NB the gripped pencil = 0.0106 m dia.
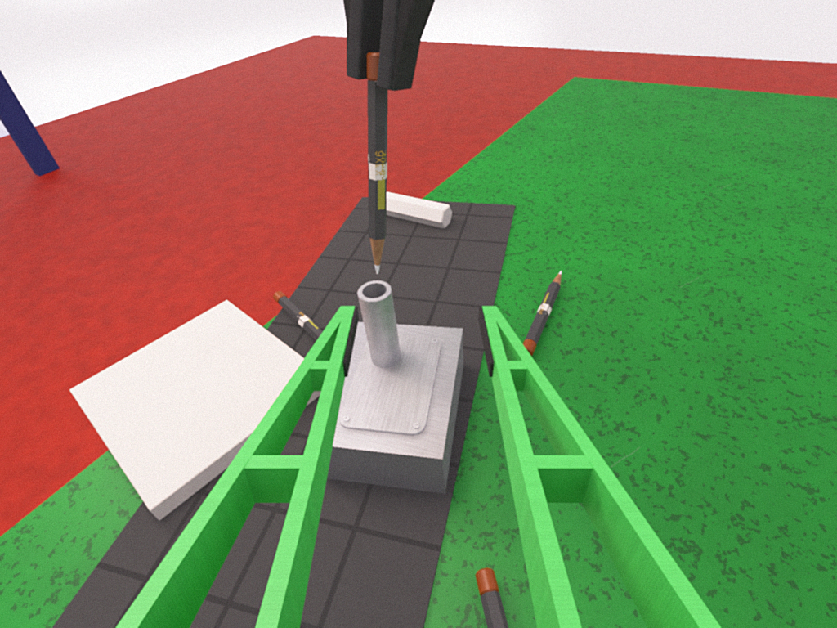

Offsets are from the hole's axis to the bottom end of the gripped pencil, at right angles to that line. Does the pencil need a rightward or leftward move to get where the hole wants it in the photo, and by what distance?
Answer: Leftward, 3.6 mm
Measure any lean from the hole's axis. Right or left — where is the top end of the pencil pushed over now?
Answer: It is pushed over to the right.
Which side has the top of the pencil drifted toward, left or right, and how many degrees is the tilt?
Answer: Right, 9°
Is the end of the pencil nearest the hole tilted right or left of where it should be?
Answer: left
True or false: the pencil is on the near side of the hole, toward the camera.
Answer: True
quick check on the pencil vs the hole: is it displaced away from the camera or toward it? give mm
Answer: toward the camera, 1.8 mm
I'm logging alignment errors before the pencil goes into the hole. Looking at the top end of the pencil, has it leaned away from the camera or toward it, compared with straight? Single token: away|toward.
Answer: away
